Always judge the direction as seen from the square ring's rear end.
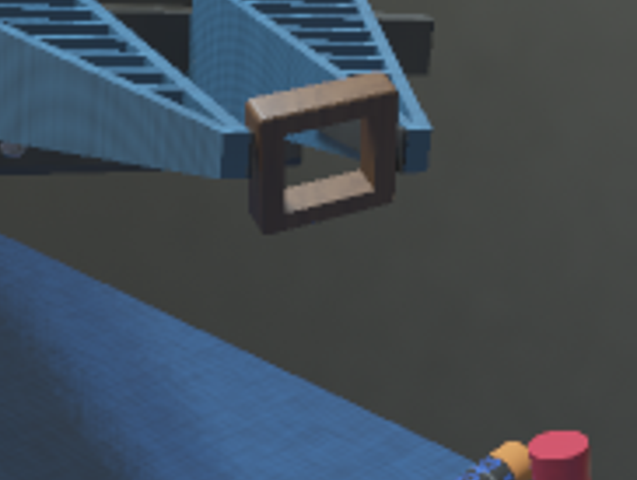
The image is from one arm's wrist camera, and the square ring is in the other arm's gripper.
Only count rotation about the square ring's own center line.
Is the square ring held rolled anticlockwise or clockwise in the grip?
Clockwise
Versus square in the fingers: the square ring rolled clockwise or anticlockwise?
Clockwise
